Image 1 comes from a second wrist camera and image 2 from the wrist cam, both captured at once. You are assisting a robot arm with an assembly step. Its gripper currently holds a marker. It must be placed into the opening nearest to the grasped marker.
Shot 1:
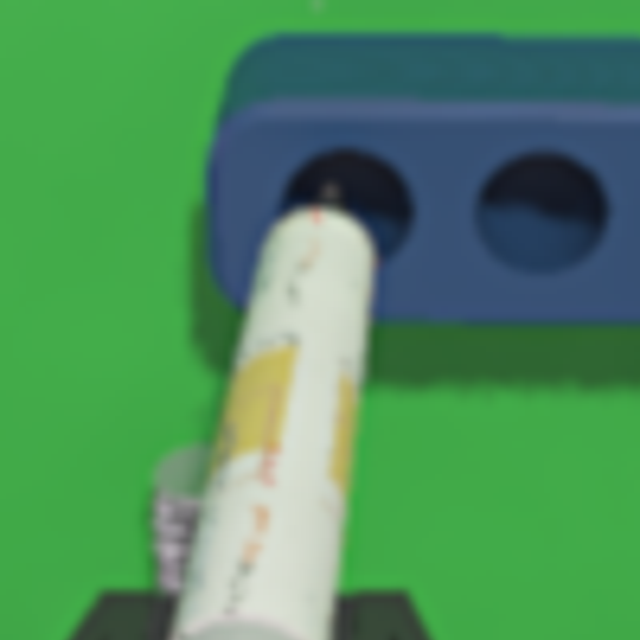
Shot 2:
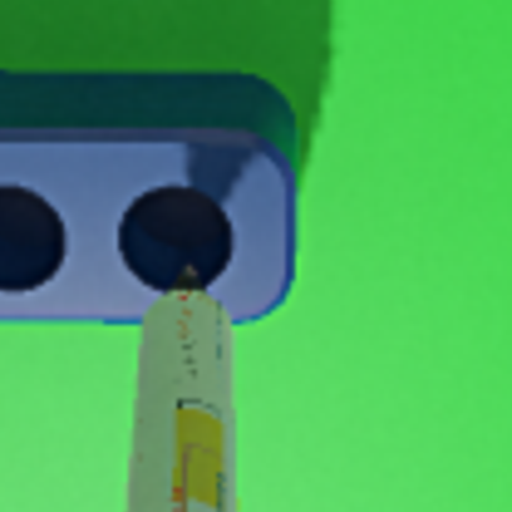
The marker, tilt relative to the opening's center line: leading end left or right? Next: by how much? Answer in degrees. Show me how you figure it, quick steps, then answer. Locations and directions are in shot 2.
Leading end at (188, 270)
50 mm back along its center line: (184, 414)
If it were straight, that would be at (168, 414)
The difference has a component of 15.6 px right
At about 7.47 px/mm, that's 15.6 / 7.47 = 2.1 mm
Its rear end leans asin(2.1 / 50) = 2° that way, so its leading end points left
Answer: 2° left

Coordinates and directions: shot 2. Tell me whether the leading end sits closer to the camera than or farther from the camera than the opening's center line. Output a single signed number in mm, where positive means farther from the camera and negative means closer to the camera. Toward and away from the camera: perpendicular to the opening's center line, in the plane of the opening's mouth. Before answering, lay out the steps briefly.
Shot 2: leading end at (188, 270), opening at (175, 240)
Shot 1: leading end at (331, 191), opening at (346, 211)
Let g be the gap along the axis, d the offset away from shot 2's camera, and s the offset to the right in shot 2
s ≈ 2.7 mm
In shot 2 it looks 4.3 mm out along the axis: 0.37 g + 0.93 d - 0.01 s = 4.3
In shot 1 it looks -2.6 mm out along the axis: 0.38 g - 0.92 d - 0.11 s = -2.6
Solving: g = 2.7 mm, d = 3.6 mm
Answer: 3.6

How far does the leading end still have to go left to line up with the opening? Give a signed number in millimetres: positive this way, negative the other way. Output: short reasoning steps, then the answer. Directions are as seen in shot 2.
Leading end at (188, 270), opening at (175, 240)
Gap along the axis ≈ 2.7 mm
Pushed straight in, it lands at (189, 263)
Its miss has a component of 16.8 px right
Scale that way ≈ 6.21 px/mm
Offset = 16.8 / 6.21 = 2.7 mm
Answer: 2.7
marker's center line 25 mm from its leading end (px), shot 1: (317, 266)
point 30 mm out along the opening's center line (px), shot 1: (342, 304)
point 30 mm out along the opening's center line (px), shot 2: (163, 317)
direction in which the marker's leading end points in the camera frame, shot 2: [-0.04, -0.49, 0.87]
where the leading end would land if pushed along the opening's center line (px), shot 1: (331, 184)

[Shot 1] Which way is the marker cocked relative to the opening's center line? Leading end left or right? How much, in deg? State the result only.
2° right

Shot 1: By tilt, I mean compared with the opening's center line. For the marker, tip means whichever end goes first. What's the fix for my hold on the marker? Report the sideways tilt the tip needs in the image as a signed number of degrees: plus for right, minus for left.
-2°
